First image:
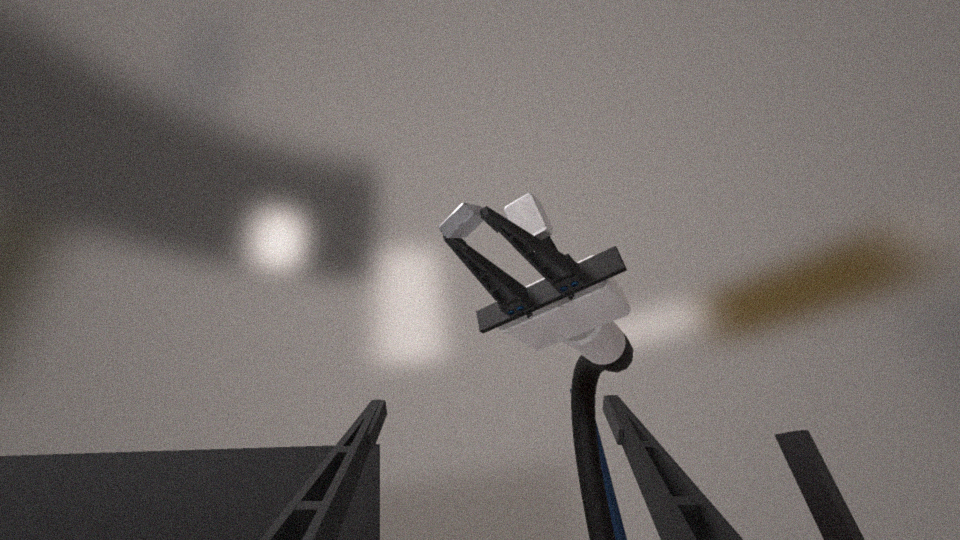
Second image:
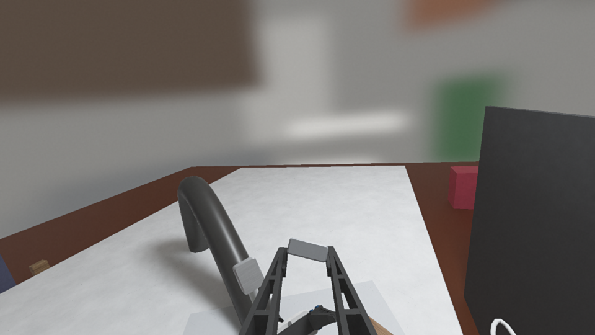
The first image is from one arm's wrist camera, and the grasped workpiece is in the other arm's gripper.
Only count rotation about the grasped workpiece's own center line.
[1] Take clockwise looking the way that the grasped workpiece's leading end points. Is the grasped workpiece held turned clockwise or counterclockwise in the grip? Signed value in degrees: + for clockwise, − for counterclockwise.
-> 14
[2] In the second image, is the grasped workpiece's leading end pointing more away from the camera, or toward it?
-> Away
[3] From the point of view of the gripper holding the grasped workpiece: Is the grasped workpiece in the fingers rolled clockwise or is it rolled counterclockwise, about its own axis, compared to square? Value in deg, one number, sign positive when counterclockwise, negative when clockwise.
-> -14
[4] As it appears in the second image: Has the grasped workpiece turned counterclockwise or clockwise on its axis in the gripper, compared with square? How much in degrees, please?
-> Clockwise, 14°
